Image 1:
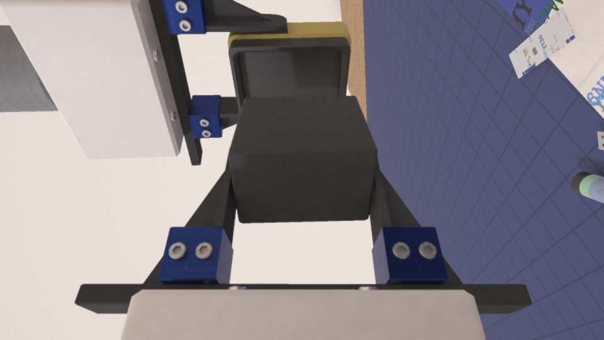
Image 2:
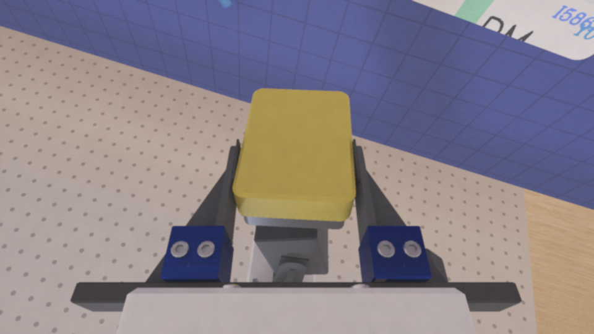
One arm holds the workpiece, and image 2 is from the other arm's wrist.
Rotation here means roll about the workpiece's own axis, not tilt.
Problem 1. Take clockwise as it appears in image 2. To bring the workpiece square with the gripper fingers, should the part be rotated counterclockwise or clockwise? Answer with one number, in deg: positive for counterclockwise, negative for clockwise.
0.5
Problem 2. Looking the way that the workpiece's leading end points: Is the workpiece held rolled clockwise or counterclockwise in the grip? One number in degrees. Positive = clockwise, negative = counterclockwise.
-0.5
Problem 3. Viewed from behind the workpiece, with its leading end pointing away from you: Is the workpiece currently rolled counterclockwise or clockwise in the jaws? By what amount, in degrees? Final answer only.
0.5 degrees counterclockwise
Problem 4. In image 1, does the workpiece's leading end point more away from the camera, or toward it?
Away
